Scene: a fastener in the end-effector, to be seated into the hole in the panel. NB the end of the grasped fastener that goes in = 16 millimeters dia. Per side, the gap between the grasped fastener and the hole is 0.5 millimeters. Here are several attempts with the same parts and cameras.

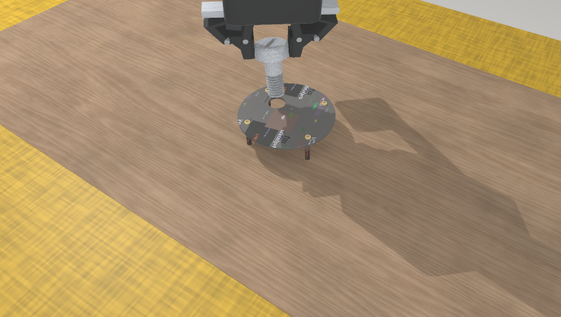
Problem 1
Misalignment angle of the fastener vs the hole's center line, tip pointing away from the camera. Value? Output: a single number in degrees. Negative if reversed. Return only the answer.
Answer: -11
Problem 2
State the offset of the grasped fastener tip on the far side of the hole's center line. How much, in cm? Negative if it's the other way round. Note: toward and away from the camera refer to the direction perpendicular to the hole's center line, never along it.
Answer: -0.31
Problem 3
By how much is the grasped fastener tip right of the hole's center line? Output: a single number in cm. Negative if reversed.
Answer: -0.02
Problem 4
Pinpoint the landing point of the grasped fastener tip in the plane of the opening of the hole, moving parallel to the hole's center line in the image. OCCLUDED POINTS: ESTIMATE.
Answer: (276, 104)
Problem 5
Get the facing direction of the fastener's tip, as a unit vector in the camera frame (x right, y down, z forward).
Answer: [0.05, 0.82, 0.57]

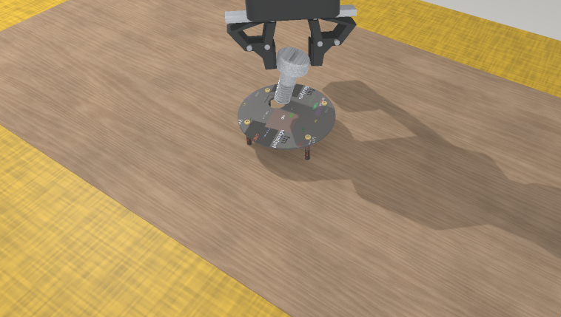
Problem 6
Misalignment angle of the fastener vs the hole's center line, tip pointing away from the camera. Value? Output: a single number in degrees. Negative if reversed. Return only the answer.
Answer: -1
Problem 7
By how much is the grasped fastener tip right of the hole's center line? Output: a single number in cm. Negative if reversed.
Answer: 0.48
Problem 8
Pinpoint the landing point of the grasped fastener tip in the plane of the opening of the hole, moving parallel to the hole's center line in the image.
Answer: (281, 102)
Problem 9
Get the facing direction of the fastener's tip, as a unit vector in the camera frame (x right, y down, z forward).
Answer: [-0.27, 0.69, 0.67]

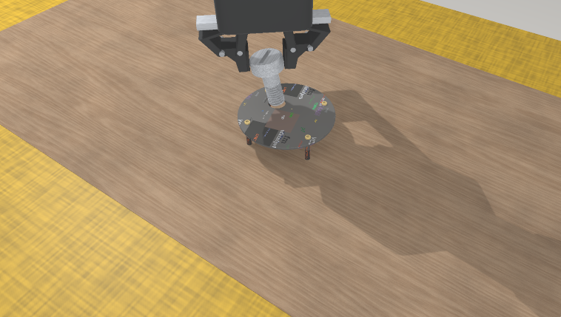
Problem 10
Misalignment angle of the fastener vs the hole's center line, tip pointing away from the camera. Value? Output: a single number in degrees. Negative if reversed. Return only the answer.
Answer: -3
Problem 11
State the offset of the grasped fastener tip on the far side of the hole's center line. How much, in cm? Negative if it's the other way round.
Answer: -0.02
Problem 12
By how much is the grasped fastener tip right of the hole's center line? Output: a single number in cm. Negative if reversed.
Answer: 0.00
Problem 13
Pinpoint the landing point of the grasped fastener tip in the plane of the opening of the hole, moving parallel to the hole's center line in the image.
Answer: (276, 102)
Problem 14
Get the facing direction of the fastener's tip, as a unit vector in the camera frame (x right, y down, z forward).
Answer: [0.15, 0.71, 0.68]

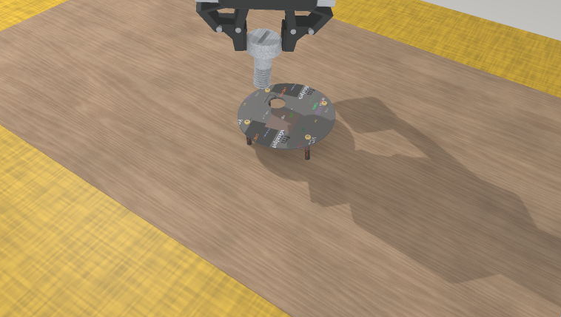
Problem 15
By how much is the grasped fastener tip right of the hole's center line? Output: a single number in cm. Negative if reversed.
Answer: -1.33
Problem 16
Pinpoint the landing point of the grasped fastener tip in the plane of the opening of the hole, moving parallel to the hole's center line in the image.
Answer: (263, 102)
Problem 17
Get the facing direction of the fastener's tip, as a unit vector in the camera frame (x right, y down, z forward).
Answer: [-0.12, 0.69, 0.71]

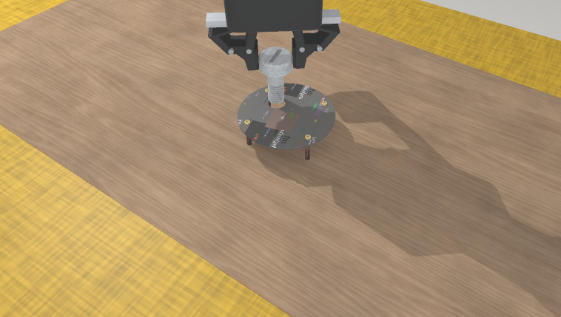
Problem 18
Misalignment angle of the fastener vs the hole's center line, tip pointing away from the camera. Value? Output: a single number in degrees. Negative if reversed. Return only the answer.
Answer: 3
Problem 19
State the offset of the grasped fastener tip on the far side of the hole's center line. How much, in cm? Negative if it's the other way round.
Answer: 0.28
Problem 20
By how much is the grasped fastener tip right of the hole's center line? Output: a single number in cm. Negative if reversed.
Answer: -0.06
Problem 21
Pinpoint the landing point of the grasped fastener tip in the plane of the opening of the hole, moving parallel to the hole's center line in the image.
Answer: (276, 100)
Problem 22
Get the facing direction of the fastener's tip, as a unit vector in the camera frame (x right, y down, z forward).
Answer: [-0.05, 0.66, 0.75]
